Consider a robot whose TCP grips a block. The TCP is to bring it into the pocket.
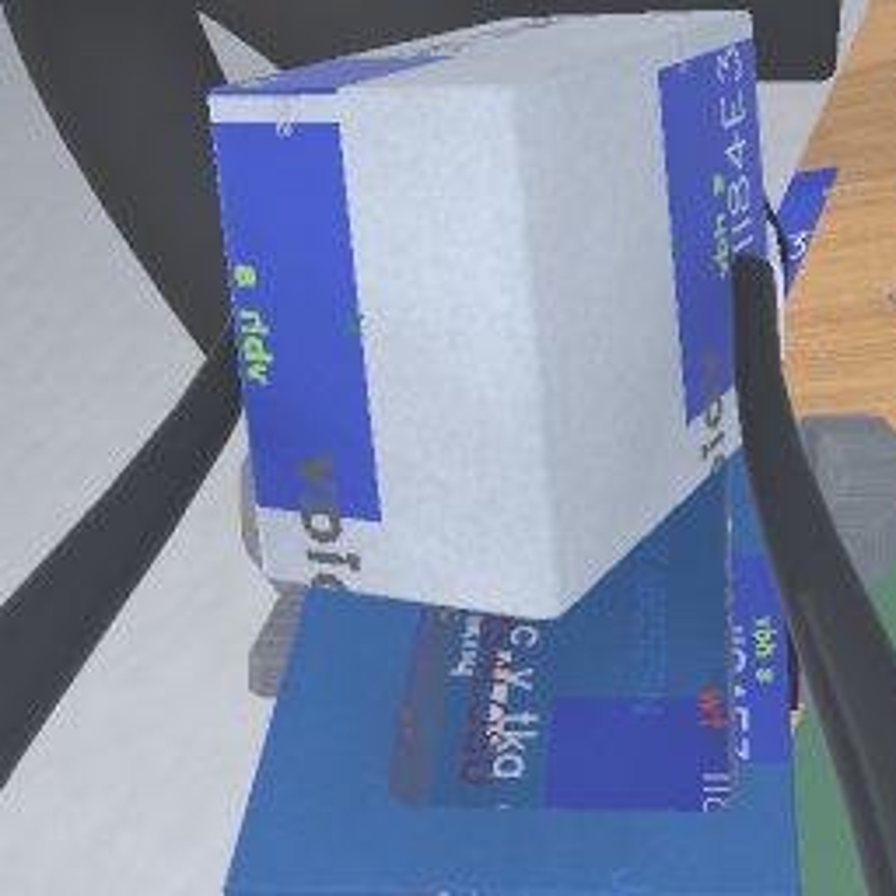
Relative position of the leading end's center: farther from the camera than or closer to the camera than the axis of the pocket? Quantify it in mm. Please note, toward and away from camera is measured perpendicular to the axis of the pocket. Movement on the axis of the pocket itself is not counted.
6 mm closer
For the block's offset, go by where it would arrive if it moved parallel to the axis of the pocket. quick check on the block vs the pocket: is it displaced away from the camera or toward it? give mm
toward the camera, 6 mm
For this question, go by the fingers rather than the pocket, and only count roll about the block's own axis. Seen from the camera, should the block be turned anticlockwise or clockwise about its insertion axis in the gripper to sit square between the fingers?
Anticlockwise
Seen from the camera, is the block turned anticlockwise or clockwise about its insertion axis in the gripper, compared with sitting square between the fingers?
Clockwise
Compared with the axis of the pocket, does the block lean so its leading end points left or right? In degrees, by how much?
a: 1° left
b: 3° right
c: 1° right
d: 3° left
b
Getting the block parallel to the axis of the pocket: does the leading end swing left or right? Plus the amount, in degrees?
3° left
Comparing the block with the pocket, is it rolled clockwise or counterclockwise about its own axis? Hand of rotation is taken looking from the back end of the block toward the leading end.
Clockwise
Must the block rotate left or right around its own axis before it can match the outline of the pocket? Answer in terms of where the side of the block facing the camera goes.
Right
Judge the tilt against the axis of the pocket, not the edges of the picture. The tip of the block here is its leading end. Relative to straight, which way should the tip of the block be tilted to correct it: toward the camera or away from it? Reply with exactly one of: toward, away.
away
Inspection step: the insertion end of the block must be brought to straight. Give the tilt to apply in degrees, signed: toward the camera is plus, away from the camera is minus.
-23°
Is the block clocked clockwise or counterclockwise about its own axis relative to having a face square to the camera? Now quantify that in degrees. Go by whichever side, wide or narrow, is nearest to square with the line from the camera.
31° clockwise
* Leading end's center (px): (548, 484)
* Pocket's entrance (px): (578, 582)
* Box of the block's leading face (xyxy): [262, 389, 780, 622]
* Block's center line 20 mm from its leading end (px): (531, 299)
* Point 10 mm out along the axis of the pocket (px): (576, 518)
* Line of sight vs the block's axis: 69°
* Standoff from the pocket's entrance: 21 mm
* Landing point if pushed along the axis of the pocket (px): (555, 623)
